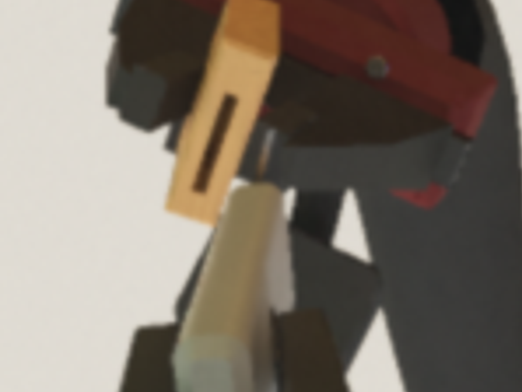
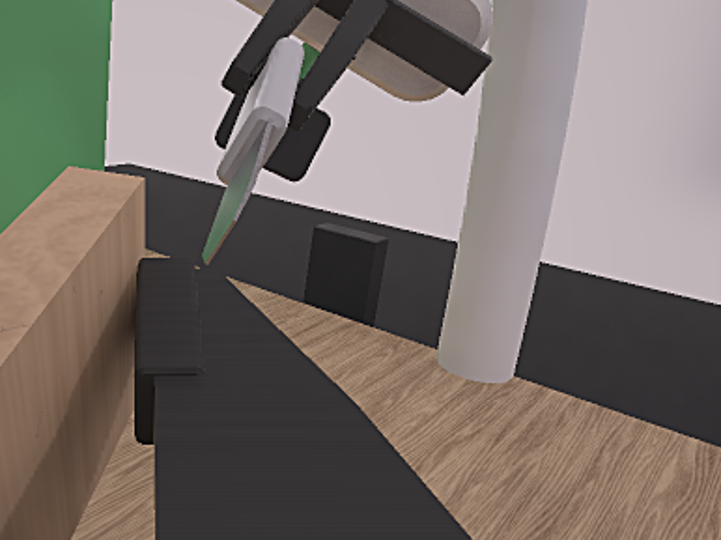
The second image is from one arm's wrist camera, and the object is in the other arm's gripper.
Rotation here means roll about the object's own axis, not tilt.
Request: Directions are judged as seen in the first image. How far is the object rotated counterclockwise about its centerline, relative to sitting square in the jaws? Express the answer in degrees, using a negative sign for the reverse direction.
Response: 0
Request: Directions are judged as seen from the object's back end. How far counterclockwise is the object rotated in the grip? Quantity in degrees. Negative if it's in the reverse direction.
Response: 0
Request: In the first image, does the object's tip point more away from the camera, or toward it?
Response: Away
